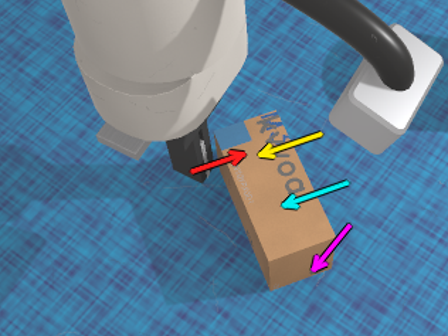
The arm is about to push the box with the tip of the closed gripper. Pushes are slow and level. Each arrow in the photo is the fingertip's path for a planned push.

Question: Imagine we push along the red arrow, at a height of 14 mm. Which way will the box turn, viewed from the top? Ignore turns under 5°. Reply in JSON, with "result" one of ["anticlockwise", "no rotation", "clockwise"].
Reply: {"result": "clockwise"}
